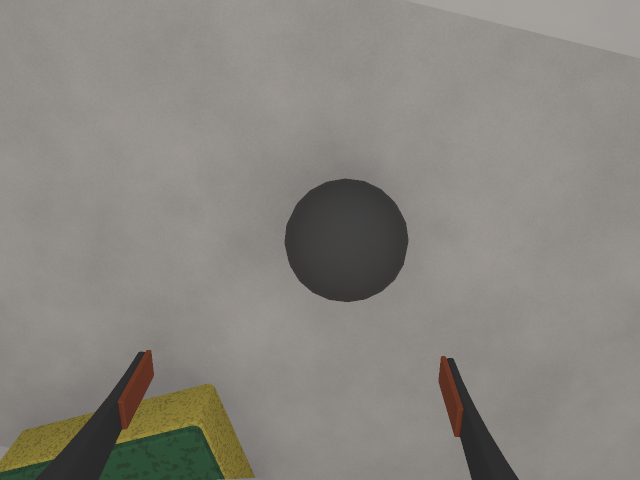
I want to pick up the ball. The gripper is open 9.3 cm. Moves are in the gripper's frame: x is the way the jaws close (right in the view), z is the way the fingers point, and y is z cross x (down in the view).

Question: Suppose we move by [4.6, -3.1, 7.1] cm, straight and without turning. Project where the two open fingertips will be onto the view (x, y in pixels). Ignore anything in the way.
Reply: [305, 205] and [526, 209]

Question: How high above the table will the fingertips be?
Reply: 1.9 cm

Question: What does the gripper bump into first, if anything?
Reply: The ball
